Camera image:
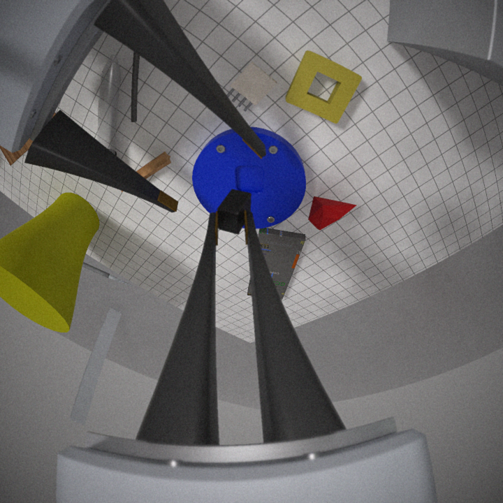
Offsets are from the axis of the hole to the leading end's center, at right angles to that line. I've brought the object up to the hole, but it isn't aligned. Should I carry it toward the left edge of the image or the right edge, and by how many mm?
The right edge, 2 mm
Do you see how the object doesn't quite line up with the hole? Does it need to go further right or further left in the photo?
It needs to go further right.
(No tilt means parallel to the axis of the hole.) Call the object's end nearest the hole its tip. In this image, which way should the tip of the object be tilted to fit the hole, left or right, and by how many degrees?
Left, 14 degrees
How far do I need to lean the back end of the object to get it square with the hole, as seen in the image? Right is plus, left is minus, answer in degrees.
14°
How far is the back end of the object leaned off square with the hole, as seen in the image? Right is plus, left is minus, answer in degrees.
-14°
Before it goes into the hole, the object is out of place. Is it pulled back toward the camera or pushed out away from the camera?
Pulled back
